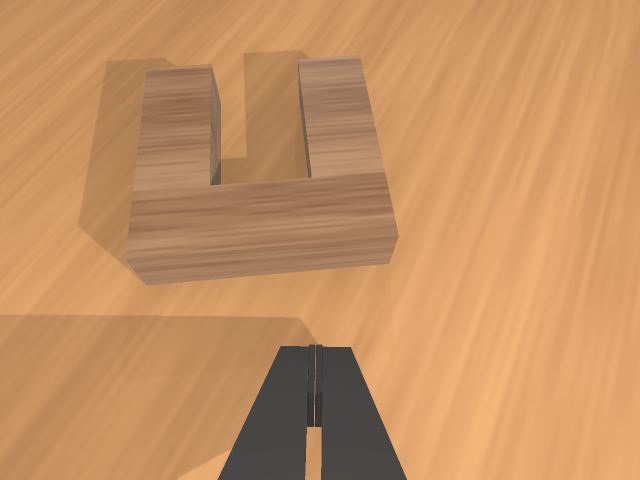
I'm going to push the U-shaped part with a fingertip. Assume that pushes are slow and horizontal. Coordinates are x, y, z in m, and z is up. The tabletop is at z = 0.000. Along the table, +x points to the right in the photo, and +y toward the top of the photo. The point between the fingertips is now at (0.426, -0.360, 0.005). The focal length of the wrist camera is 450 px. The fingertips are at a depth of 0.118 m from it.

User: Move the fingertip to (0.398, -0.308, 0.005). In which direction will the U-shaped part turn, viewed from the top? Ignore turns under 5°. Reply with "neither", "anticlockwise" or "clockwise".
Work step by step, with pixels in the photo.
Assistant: The push goes from (315, 360) to (230, 195).
In the photo, it goes mostly up.
The center of mass is at (262, 171). Projected to the push's height, it's at (263, 178).
The push's line passes left of the center of mass.
Pushing up, left of the center of mass, turns it clockwise.
Answer: clockwise
